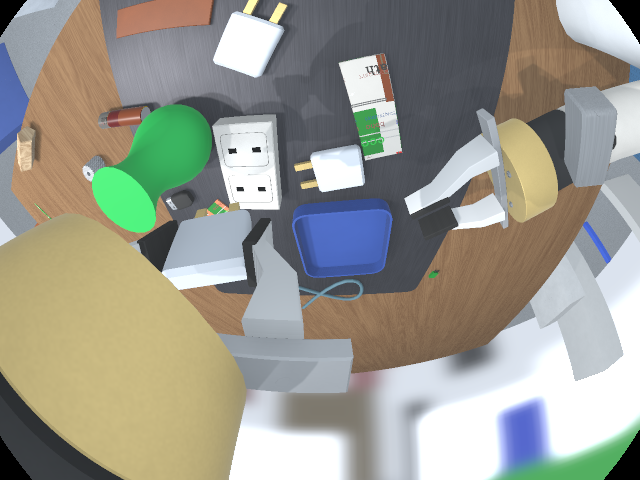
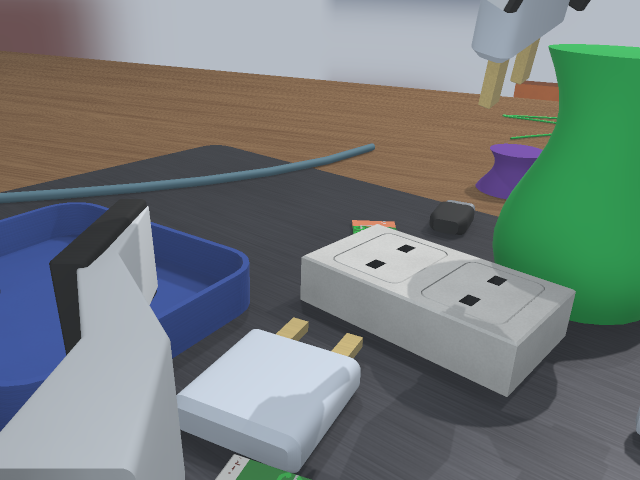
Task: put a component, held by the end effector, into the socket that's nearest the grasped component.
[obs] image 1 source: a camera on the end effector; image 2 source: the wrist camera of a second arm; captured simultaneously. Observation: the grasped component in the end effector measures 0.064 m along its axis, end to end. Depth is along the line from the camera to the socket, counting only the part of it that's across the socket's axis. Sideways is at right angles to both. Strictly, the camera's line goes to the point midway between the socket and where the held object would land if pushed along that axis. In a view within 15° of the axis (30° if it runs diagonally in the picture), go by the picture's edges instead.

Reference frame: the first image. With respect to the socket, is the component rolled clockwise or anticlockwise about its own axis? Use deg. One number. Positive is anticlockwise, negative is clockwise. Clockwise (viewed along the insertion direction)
2
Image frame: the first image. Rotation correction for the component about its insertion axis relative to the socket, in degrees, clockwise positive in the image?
+2
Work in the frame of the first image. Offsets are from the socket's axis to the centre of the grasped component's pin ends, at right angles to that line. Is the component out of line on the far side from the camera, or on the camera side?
On the far side from the camera, 3.4 mm.
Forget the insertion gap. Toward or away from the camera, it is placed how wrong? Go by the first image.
Too far away from the camera
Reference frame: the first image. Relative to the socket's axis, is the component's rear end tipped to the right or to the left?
right
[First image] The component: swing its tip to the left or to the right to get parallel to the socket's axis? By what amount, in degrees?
right, 5°
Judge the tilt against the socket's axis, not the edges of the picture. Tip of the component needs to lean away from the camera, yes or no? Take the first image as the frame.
No
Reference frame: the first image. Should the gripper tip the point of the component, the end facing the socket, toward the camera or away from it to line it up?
Toward the camera
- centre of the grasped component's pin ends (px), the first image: [218, 208]
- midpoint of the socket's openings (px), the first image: [244, 150]
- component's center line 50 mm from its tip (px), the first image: [208, 258]
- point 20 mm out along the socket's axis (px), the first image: [237, 161]
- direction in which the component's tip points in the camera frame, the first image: [-0.25, -0.57, 0.78]
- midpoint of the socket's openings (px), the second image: [483, 290]
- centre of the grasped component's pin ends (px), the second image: [504, 92]
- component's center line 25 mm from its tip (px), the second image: [523, 16]
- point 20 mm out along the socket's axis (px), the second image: [492, 241]
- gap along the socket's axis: 72.4 mm
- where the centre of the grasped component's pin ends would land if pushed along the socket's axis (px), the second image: [473, 286]
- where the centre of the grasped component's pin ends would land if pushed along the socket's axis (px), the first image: [245, 154]
